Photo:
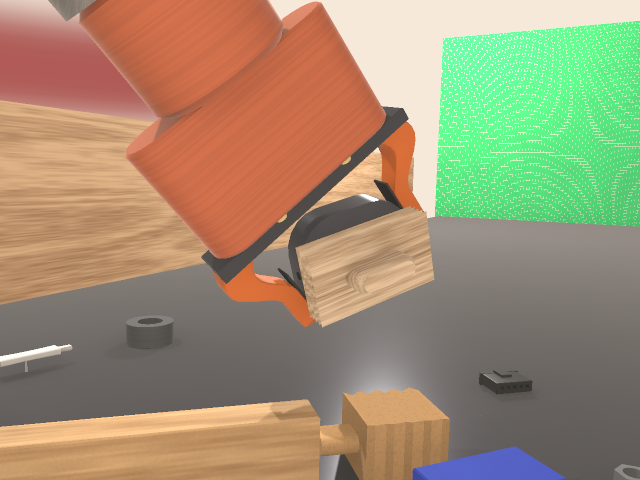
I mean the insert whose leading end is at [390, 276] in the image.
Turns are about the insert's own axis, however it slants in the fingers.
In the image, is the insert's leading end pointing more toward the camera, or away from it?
toward
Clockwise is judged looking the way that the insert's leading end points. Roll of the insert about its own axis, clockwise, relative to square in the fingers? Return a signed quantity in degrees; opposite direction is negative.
-25
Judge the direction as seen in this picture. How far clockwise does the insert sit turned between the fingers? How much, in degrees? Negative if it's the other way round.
25
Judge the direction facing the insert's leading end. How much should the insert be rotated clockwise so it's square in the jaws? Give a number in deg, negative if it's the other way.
-25
